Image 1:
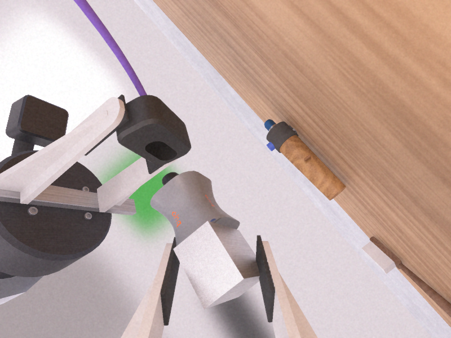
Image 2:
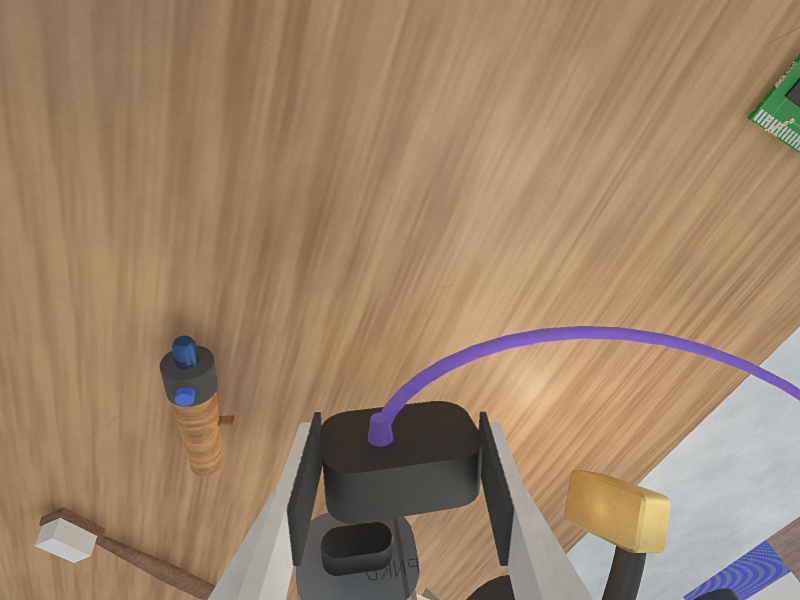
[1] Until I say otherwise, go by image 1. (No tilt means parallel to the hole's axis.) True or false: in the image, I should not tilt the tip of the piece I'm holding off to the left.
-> True
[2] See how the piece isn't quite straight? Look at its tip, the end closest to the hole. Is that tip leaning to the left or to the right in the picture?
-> Left
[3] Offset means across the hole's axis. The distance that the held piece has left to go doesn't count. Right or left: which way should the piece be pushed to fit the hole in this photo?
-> It should be pushed to the left.
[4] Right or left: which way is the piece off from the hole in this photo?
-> It's off to the right.
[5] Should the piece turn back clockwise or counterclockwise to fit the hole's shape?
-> clockwise
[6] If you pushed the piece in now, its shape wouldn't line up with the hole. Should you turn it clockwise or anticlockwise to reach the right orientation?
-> Turn it clockwise.
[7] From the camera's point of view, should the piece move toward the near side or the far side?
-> Toward the near side.
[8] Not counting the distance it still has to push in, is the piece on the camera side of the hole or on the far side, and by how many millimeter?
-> On the far side, 6 mm.
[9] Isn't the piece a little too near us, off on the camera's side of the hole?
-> No
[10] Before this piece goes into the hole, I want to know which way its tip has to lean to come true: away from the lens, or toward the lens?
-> Toward the lens
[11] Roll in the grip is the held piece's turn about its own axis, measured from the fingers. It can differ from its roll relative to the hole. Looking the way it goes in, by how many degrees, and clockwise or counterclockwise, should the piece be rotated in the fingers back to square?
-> It should be rotated 27.7° clockwise back to square.
